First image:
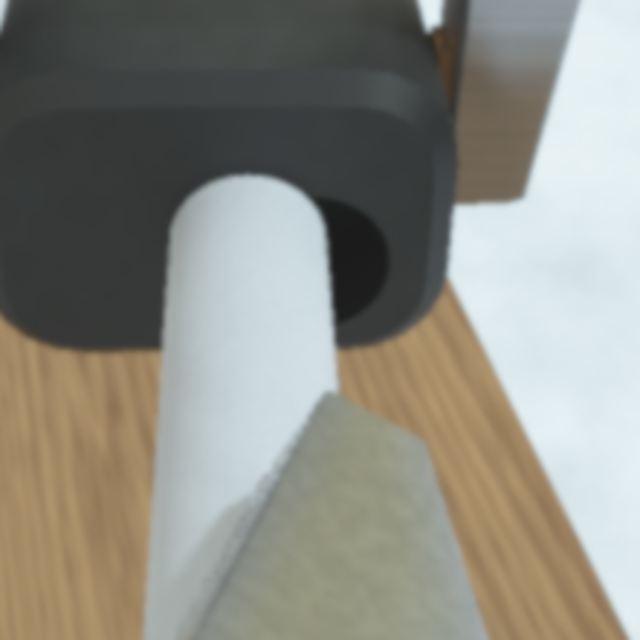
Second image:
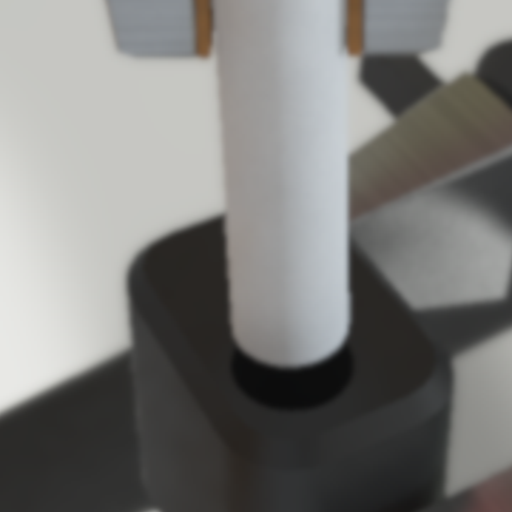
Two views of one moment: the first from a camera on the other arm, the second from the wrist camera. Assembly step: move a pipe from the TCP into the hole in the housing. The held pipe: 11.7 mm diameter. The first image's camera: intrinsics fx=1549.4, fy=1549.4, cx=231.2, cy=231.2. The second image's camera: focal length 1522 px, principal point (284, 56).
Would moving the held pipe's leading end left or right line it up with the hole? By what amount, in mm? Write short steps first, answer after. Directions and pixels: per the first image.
Tip at (247, 242), hole at (310, 265)
Gap along the axis ≈ 0.3 mm
Pushed straight in, it lands at (247, 240)
Its miss has a component of 60.5 px left
Scale that way ≈ 13.16 px/mm
Offset = 60.5 / 13.16 = 4.6 mm
Answer: Right, 4.6 mm
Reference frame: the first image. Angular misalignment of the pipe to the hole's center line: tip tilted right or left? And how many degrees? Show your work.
Tip at (247, 242)
20 mm back along its center line: (248, 413)
If it were straight, that would be at (254, 411)
The difference has a component of 5.9 px left
At about 15.46 px/mm, that's 5.9 / 15.46 = 0.4 mm
Its tail end leans asin(0.4 / 20) = 1° that way, so its tip points right
Answer: Right, 1°
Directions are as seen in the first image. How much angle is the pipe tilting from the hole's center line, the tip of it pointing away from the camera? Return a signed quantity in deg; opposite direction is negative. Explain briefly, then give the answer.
If it were straight, the pipe would be seen about 33° from end-on
It's seen about 34° from end-on
Its tail end leans 34 - 33 = 1° away from the camera, so its tip points toward the camera
Answer: -1
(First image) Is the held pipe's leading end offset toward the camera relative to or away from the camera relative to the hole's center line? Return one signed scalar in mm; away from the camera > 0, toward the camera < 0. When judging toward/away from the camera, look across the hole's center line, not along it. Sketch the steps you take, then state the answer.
The first image: tip at (247, 242), hole at (310, 265)
The second image: tip at (290, 323), hole at (292, 364)
Let g be the gap along the axis, d the offset away from the first image's camera, and s the offset to the right in the first image
s ≈ -4.6 mm
In the first image it looks -2.2 mm out along the axis: 0.56 g + 0.83 d + 0.03 s = -2.2
In the second image it looks 4.1 mm out along the axis: 0.69 g - 0.39 d - 0.61 s = 4.1
Solving: g = 0.3 mm, d = -2.7 mm
Answer: -2.7
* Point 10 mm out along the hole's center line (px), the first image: (317, 343)
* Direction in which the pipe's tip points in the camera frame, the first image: [0.01, -0.55, 0.83]
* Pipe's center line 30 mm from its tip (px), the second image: (282, 82)
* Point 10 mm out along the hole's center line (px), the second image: (291, 290)
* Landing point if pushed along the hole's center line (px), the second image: (290, 325)
